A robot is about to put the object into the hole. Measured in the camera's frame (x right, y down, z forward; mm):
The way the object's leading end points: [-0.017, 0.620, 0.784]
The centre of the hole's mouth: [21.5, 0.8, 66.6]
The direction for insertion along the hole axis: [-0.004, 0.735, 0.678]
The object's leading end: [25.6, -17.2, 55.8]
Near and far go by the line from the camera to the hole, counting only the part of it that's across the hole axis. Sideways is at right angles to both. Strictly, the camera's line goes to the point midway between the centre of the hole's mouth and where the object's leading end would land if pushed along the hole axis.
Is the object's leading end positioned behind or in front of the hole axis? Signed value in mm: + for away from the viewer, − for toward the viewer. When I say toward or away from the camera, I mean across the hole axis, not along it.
6

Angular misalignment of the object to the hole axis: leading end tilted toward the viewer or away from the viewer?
Away

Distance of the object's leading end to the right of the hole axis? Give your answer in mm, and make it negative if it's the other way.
2

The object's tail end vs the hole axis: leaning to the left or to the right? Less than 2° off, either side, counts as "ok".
Right
